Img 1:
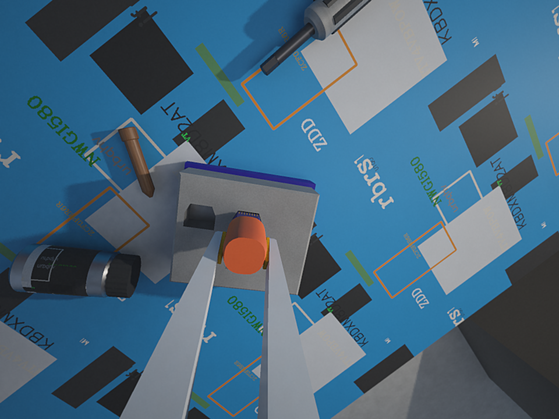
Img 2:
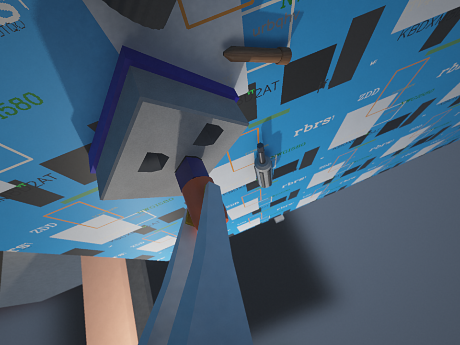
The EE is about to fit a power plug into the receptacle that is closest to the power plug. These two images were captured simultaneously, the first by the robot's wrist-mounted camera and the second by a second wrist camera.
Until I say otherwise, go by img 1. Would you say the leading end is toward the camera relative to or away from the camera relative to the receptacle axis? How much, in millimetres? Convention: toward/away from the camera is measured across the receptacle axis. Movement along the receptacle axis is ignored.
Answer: Away, 0.1 mm
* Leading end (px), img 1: (246, 224)
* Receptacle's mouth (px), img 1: (246, 223)
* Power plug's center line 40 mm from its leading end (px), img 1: (244, 252)
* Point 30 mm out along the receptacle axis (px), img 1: (245, 242)
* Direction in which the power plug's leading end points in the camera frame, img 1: [-0.10, -0.25, 0.96]
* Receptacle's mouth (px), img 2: (189, 164)
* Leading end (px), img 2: (189, 166)
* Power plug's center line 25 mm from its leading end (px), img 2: (202, 198)
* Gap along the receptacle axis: 1.1 mm
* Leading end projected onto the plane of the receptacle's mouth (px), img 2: (188, 164)
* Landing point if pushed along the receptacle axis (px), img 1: (246, 223)
